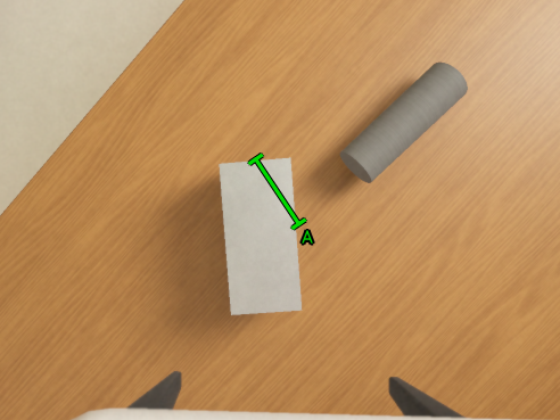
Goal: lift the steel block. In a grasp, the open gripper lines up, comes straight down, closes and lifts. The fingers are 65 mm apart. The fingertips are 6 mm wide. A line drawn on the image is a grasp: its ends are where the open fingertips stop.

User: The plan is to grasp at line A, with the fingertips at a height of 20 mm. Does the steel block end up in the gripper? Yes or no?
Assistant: No
